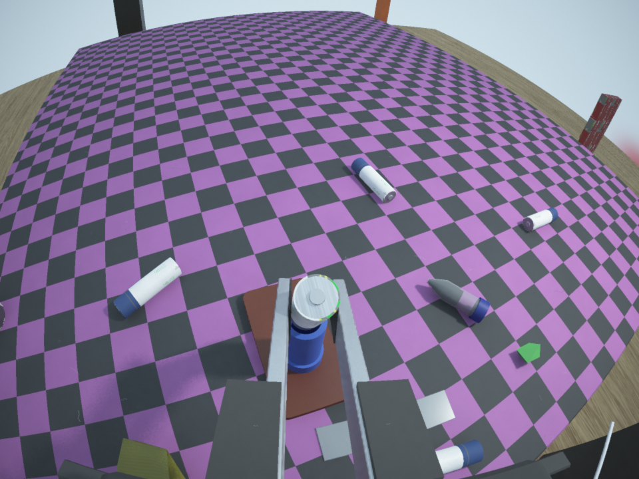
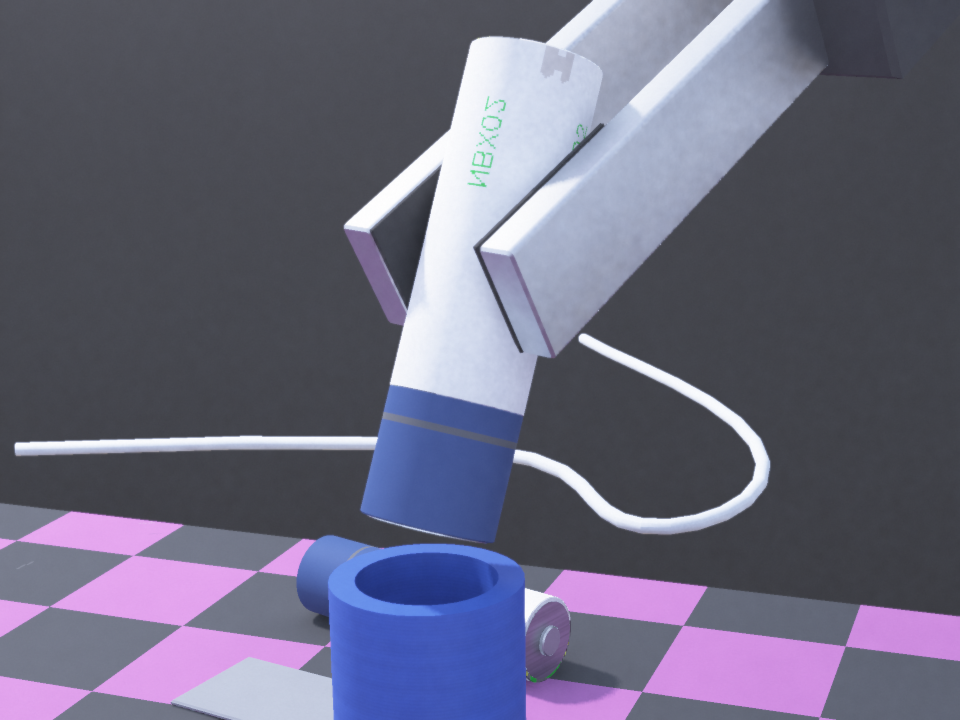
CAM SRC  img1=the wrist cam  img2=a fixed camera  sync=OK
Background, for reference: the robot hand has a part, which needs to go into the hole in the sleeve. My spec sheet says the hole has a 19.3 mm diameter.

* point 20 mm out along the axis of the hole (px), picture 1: (307, 302)
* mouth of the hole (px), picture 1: (305, 319)
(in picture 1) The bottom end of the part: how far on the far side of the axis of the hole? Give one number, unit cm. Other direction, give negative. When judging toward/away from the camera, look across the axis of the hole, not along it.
0.0
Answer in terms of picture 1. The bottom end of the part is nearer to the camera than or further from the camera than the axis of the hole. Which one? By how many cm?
0.0 cm
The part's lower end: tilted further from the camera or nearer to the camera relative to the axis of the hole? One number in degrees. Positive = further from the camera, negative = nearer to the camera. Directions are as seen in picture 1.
22
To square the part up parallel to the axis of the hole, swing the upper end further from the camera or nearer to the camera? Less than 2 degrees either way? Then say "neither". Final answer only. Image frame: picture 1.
further
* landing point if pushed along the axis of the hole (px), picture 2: (428, 577)
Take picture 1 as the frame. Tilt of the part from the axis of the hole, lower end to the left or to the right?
left
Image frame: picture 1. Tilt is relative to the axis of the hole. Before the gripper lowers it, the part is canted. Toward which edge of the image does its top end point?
Right
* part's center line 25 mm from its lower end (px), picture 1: (309, 309)
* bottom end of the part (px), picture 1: (305, 314)
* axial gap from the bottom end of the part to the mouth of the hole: 0.7 cm
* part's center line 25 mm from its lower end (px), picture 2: (469, 345)
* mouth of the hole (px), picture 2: (426, 577)
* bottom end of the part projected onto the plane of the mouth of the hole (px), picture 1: (305, 319)
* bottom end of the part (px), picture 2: (426, 528)
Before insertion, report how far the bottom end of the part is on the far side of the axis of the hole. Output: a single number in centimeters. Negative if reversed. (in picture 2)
0.0
